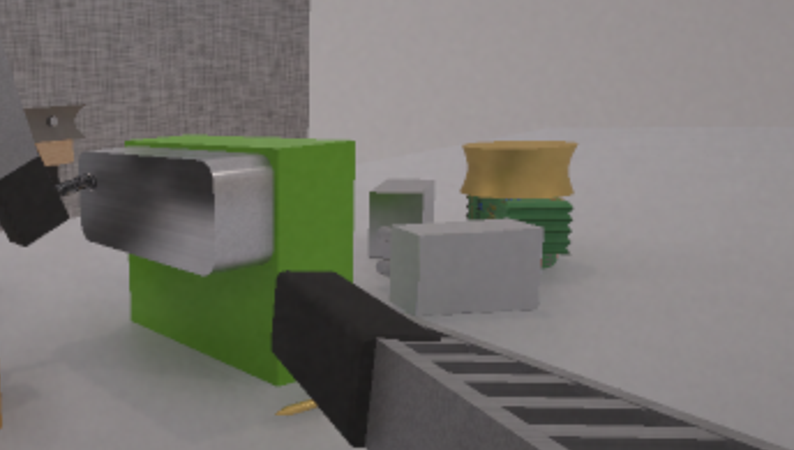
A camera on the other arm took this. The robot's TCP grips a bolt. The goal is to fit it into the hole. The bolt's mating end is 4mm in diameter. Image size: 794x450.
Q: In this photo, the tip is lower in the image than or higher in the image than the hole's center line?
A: higher
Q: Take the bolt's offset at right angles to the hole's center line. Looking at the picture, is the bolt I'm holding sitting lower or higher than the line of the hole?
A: higher
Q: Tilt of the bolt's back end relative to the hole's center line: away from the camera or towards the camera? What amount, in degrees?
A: Unclear from this view: somewhere between 21° towards and 9° away. A closer look or another angle would help.
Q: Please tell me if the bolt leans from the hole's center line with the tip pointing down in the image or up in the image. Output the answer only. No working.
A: up
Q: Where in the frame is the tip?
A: [89, 179]
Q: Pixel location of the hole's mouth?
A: [92, 183]
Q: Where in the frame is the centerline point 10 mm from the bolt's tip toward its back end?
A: [60, 190]
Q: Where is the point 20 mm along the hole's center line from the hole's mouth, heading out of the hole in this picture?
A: [28, 190]
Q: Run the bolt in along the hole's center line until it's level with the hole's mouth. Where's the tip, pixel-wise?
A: [91, 178]
